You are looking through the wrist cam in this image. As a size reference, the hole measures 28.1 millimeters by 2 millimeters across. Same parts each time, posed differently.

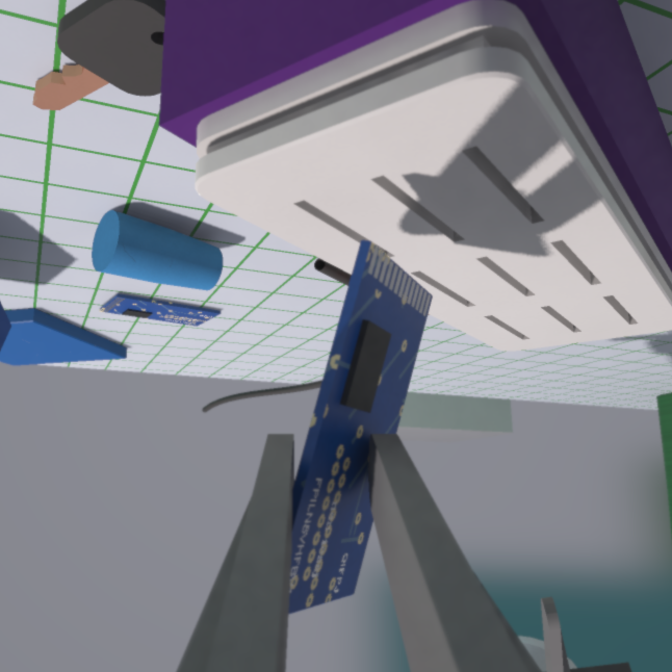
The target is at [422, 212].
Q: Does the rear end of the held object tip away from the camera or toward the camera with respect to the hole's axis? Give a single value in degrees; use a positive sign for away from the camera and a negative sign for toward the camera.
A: 6
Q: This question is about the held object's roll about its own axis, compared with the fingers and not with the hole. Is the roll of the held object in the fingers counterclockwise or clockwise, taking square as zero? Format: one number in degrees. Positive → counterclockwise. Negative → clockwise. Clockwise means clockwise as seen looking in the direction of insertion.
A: 28
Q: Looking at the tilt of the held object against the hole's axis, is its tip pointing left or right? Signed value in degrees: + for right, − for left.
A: 17
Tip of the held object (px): [401, 270]

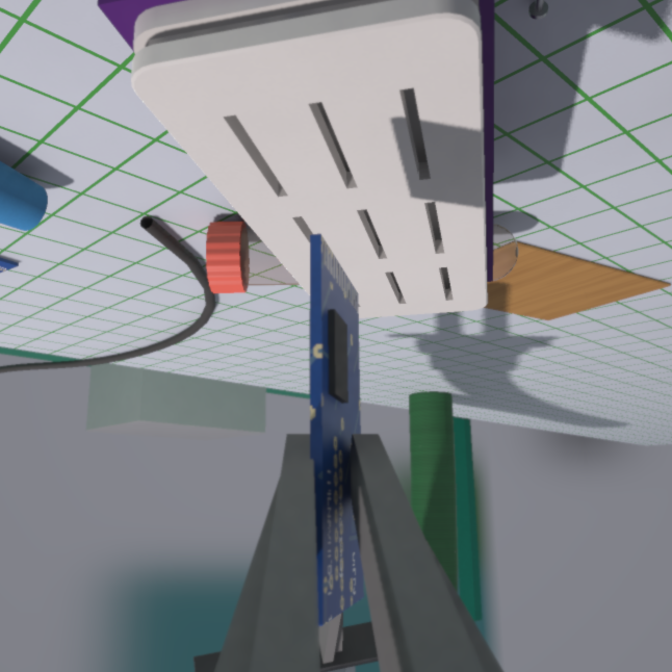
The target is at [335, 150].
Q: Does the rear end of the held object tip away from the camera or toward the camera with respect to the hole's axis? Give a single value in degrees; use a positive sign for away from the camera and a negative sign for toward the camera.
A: 0
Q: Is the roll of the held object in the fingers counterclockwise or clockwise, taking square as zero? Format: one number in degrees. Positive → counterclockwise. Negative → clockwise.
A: 15
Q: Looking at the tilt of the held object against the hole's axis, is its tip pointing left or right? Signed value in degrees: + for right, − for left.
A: 0
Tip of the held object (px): [337, 266]

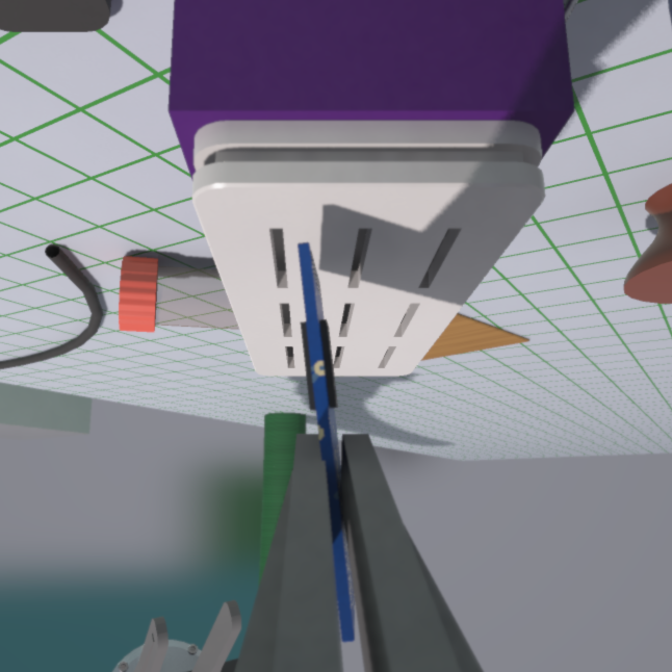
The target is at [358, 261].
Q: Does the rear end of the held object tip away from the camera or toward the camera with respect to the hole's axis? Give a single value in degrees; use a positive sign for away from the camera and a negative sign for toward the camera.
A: 8
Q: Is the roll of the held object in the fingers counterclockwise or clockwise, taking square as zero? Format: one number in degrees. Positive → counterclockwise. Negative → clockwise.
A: 4
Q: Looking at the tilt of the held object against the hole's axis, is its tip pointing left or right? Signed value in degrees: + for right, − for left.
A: -6
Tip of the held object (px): [309, 264]

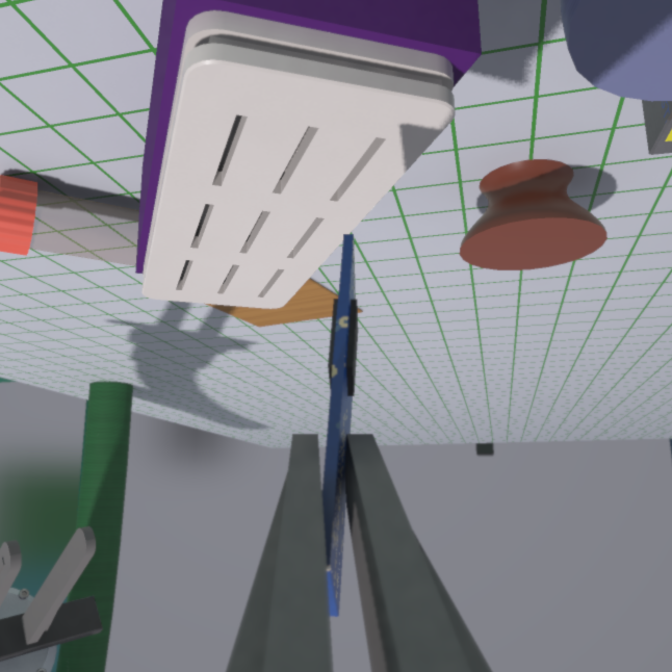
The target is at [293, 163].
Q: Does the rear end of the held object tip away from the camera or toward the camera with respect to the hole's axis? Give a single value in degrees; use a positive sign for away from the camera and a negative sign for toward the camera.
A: -19
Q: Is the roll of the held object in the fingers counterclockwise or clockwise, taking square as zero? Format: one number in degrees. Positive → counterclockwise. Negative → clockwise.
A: 4
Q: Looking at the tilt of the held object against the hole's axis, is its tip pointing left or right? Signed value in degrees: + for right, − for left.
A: 5
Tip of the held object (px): [350, 287]

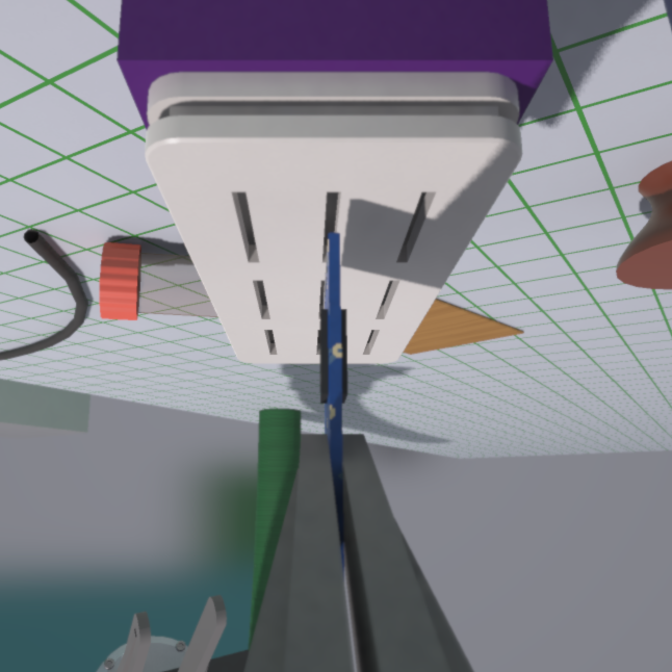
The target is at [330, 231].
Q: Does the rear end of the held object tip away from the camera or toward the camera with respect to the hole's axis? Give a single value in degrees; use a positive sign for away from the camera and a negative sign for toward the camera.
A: 0
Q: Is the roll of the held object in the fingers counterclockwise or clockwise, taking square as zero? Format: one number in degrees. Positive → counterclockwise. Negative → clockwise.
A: 0
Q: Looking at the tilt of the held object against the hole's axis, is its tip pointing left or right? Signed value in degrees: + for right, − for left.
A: 0
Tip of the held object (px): [330, 266]

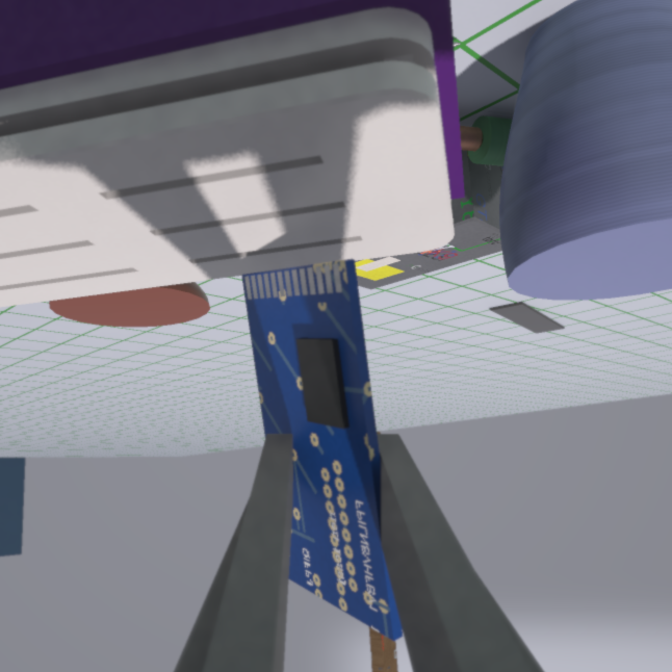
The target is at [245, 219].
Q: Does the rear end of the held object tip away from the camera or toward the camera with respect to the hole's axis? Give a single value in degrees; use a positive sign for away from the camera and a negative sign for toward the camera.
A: 18
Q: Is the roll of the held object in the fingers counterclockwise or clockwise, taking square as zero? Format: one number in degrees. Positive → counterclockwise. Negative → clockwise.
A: -33
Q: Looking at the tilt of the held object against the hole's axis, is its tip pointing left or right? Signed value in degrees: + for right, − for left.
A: -6
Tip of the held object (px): [291, 267]

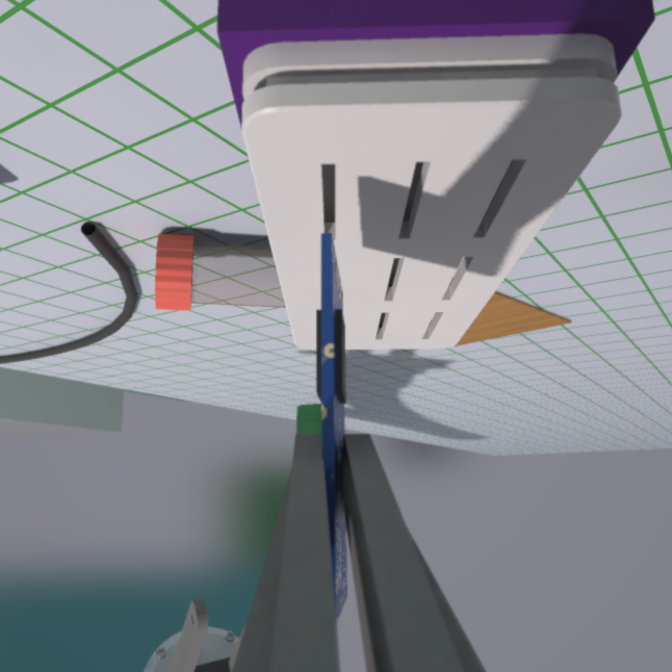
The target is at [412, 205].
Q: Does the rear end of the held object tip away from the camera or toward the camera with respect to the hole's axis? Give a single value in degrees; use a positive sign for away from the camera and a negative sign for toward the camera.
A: 0
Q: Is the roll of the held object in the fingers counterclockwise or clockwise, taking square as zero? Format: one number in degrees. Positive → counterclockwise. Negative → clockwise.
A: 6
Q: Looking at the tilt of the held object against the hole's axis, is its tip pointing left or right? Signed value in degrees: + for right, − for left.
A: 0
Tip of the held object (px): [333, 266]

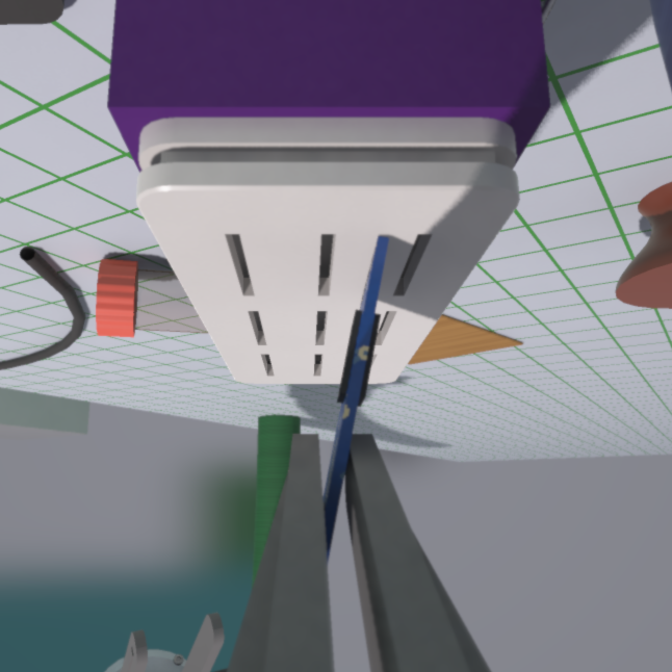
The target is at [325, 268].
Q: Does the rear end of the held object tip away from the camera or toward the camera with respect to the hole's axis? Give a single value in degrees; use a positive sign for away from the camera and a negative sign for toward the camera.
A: -1
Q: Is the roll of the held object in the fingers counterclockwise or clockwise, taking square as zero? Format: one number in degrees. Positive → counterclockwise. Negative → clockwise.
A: 0
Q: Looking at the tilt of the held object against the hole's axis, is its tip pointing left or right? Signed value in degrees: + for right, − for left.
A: 12
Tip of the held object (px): [374, 270]
